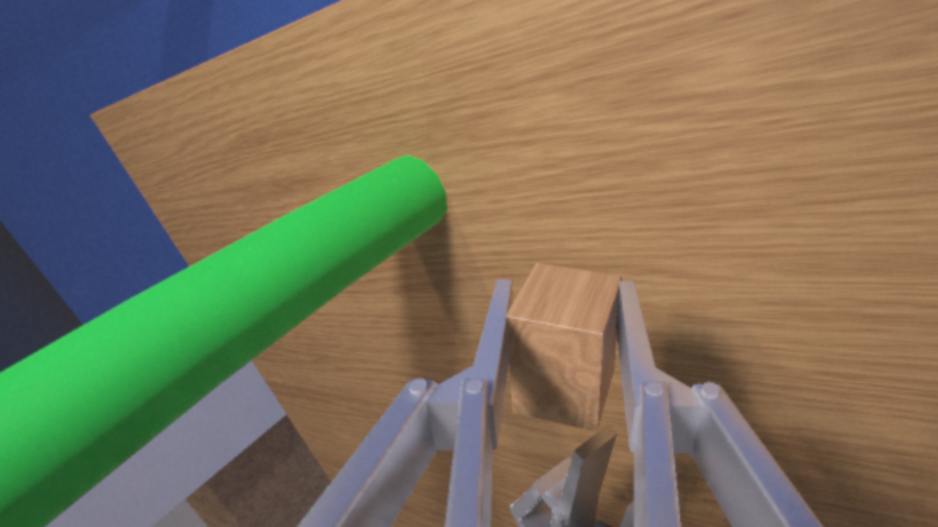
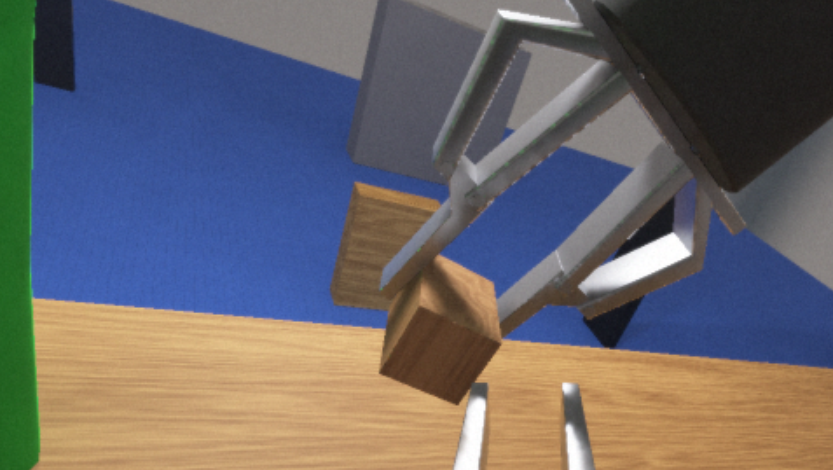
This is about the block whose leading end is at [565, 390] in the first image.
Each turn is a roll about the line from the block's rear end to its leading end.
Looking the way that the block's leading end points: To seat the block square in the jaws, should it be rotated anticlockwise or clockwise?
anticlockwise
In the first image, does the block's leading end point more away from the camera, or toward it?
away
